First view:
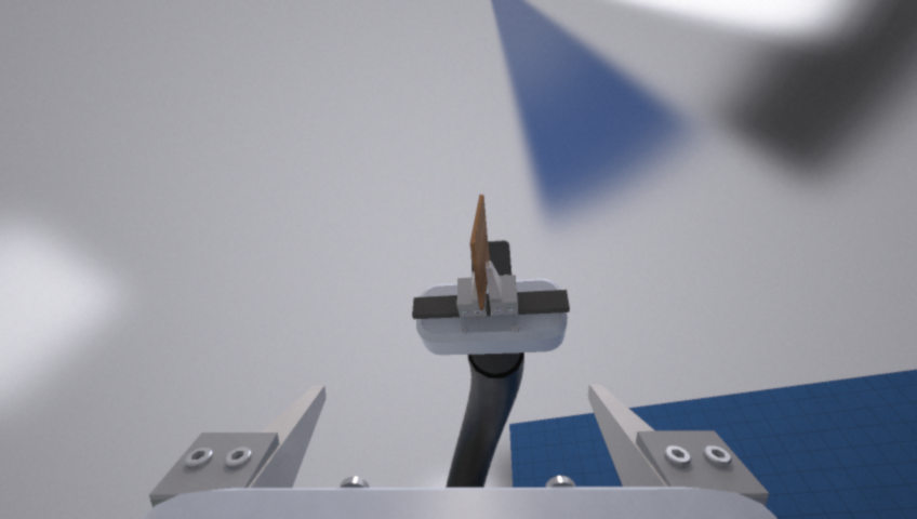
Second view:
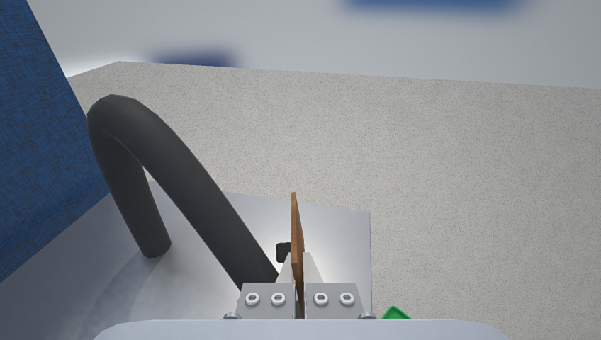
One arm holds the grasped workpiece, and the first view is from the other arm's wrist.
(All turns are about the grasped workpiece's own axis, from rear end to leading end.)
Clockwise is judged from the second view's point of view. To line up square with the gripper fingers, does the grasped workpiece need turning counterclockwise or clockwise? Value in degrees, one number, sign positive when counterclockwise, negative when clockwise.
-9
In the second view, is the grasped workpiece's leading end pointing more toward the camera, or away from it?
Away
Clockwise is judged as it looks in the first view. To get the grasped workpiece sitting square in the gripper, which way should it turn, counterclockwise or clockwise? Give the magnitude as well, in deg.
9° counterclockwise
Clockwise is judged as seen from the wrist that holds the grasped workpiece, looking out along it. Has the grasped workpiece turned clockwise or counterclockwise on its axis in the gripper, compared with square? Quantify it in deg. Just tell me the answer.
9° counterclockwise
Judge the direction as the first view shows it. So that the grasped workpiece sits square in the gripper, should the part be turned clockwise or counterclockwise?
Counterclockwise
